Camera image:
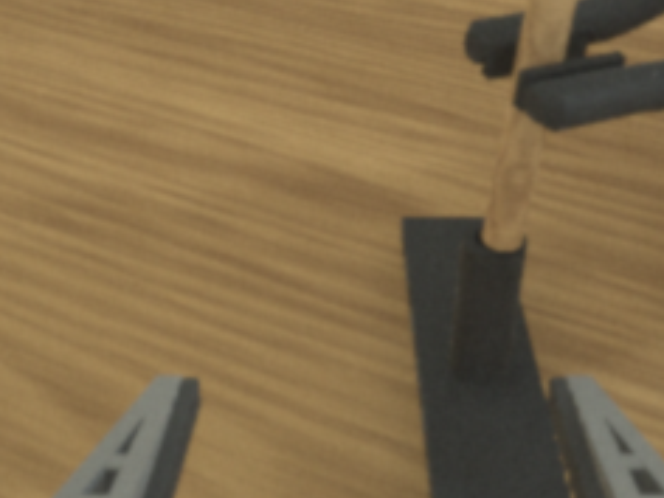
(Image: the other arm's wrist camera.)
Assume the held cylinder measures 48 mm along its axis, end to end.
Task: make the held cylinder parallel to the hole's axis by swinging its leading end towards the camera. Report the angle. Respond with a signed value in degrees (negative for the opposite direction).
4
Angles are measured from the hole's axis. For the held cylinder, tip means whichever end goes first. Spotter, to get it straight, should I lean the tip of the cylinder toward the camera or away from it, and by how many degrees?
Toward the camera, 4°
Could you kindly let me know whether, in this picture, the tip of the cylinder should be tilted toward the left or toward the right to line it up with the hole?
The tip should be tilted toward the right.
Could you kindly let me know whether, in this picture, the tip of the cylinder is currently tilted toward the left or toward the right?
The tip is tilted toward the left.
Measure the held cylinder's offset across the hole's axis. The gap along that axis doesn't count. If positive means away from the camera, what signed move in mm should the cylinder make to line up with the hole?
+1 mm
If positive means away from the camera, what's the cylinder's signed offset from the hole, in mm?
-1 mm
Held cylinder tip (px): (502, 238)
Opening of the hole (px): (494, 238)
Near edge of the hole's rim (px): (493, 250)
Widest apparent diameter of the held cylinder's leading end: 40 px
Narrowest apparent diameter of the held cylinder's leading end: 25 px
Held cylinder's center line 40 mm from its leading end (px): (546, 25)
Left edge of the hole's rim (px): (474, 236)
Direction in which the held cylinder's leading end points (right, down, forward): [-0.08, 0.77, 0.63]
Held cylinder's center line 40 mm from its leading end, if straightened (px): (530, 15)
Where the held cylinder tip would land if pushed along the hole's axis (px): (501, 244)
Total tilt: 5°
